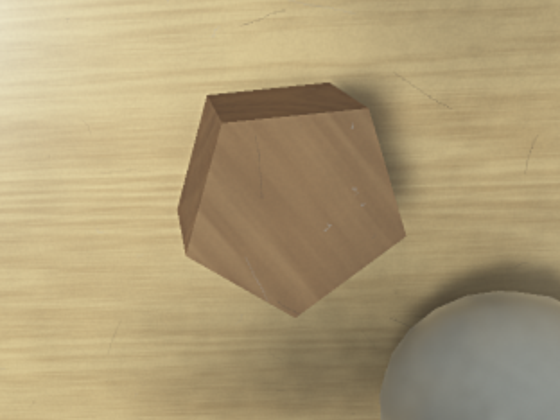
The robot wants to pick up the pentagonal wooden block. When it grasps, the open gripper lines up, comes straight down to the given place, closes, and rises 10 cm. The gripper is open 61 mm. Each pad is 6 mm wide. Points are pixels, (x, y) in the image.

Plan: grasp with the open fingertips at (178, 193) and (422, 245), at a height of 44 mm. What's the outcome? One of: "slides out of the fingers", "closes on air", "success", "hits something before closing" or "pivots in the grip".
closes on air
